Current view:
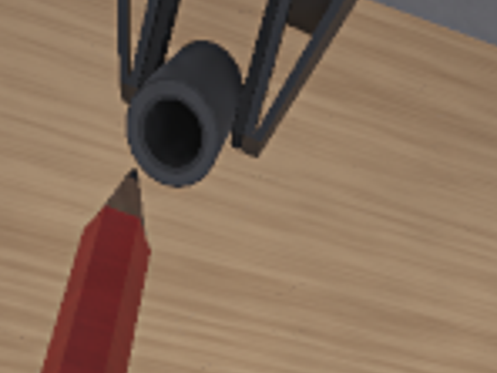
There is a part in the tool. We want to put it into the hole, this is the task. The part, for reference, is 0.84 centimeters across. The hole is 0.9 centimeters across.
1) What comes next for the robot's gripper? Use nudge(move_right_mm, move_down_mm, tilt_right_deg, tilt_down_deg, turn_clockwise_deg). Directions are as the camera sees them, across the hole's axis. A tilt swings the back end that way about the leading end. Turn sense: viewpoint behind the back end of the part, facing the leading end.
nudge(2.0, -0.4, -3, -10, 0)
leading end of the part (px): (134, 171)
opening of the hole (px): (172, 134)
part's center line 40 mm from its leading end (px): (93, 336)
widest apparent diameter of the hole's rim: 71 px
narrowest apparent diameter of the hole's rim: 57 px
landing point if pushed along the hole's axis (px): (159, 138)
